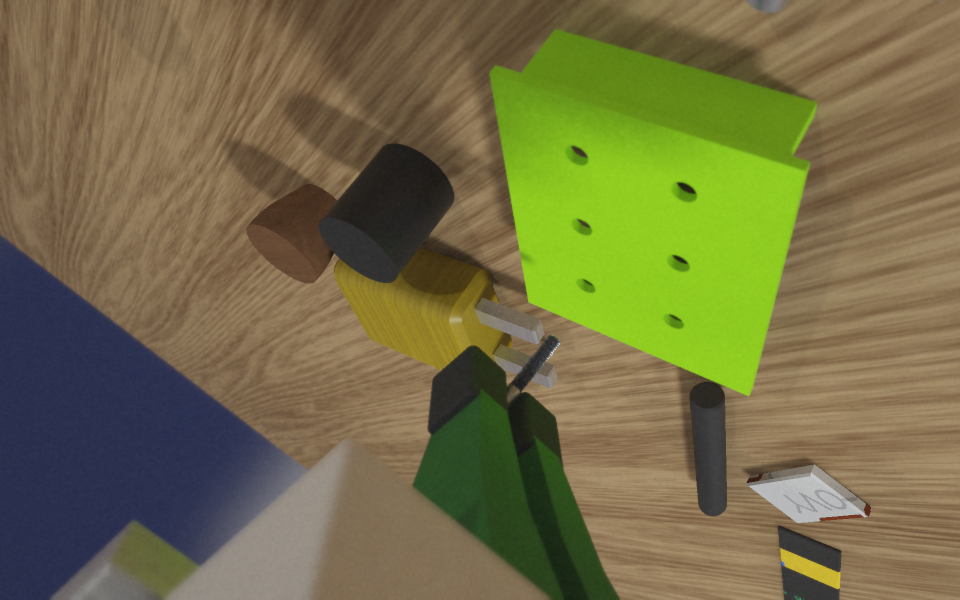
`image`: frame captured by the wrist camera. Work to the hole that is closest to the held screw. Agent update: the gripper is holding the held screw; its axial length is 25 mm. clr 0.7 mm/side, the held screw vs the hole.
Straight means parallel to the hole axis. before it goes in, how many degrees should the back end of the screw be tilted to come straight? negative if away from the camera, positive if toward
+7°

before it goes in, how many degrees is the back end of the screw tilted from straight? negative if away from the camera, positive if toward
-7°

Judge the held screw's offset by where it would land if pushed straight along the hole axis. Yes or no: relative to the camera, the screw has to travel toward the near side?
Yes

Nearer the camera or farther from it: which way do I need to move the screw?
Nearer the camera.

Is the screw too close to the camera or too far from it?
Too far

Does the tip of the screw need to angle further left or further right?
Further left
